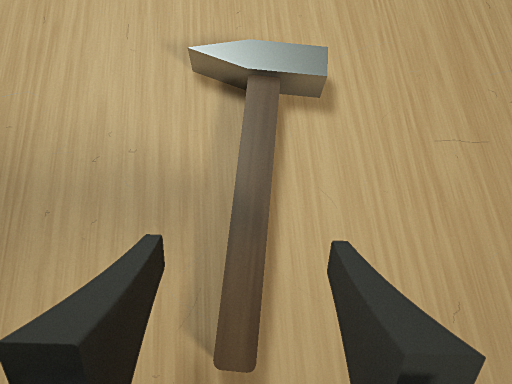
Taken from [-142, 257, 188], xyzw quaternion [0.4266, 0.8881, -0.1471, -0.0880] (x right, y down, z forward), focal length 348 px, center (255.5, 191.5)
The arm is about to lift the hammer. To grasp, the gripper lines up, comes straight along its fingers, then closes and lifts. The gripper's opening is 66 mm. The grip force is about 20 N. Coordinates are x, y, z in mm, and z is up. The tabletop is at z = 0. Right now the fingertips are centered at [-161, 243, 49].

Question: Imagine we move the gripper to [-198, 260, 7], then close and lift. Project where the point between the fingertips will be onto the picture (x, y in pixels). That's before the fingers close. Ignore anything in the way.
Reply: [315, 233]

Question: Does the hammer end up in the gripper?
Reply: No.

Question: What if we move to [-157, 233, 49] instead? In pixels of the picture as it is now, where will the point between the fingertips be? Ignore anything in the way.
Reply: [221, 246]

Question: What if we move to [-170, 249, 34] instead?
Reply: [271, 251]
